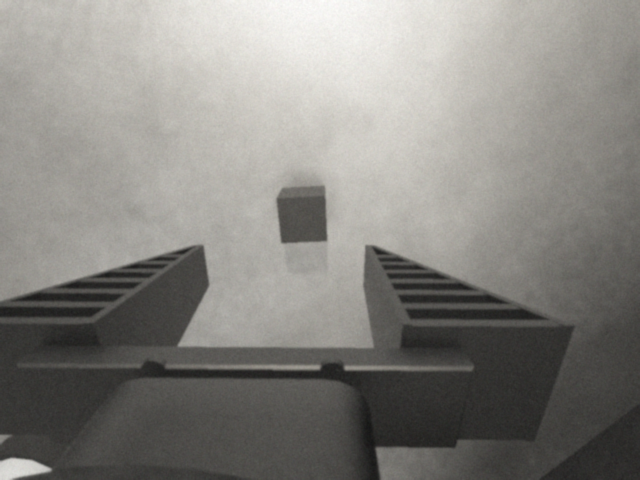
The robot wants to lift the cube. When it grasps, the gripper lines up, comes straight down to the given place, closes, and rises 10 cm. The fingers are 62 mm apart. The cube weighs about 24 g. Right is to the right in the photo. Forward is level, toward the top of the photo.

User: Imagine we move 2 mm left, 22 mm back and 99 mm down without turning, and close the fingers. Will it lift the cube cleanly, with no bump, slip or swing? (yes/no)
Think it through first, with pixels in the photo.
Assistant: Open fingertips: (257, 230) and (344, 230)
Their height above the table: 7 mm
Way in: clear.
The fingers overlap it by 23 mm from their tips.
Width at the pads: 29 mm
Once gripped, the pads press on it head-on.
Weight: about 24 g
Center of mass: (303, 213), 13 mm horizontally from the middle of where it's gripped
The pads can hold that.
Answer: yes
